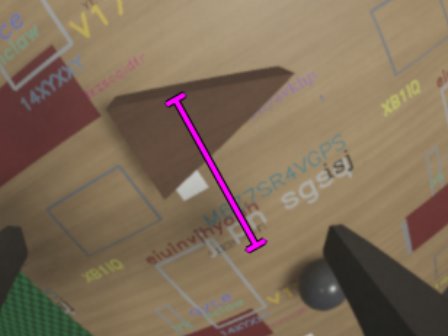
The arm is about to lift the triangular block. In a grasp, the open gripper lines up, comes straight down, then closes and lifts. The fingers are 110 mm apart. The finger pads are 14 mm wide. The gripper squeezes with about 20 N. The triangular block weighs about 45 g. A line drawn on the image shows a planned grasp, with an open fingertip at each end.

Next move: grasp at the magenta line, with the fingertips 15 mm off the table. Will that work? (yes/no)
no
